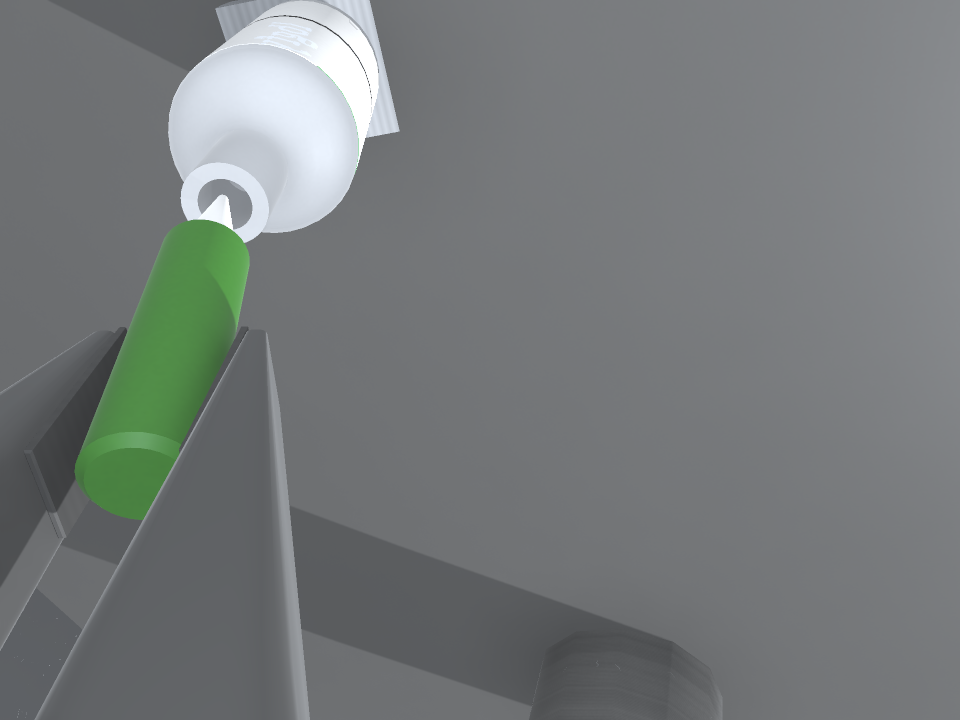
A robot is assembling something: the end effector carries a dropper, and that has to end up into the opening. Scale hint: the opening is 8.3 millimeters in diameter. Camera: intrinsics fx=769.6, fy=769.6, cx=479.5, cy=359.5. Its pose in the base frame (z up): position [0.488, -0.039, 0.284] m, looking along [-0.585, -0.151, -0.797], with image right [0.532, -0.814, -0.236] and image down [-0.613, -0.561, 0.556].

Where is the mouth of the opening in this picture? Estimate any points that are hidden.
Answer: (225, 204)
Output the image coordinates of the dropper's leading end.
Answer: (223, 199)
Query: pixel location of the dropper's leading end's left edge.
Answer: (217, 199)
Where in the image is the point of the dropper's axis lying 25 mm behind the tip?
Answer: (198, 283)
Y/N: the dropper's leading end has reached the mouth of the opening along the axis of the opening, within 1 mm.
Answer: yes
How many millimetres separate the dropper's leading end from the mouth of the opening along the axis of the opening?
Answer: 0.3 mm
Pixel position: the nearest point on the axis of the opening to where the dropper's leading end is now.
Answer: (224, 205)
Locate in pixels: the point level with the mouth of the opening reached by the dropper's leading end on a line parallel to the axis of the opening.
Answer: (223, 198)
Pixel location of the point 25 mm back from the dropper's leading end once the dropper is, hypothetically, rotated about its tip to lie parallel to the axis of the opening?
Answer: (176, 268)
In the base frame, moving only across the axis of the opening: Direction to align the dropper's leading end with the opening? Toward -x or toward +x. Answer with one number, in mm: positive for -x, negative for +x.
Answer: 0.8
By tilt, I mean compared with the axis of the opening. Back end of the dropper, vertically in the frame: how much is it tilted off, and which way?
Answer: 5°, down
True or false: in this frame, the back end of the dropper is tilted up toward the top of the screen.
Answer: False
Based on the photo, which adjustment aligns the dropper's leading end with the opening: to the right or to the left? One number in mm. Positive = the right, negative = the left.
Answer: 0.1
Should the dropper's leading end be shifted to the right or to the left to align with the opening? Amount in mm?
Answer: 0.1 mm right
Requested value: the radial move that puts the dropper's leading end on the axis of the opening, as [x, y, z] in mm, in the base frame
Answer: [-0.8, -0.6, 0.0]
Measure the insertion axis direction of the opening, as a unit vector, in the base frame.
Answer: [-0.19, 0.21, -0.96]
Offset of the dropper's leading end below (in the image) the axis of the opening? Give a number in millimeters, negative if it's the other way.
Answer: -1.0
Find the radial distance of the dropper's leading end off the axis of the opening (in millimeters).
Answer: 1.0
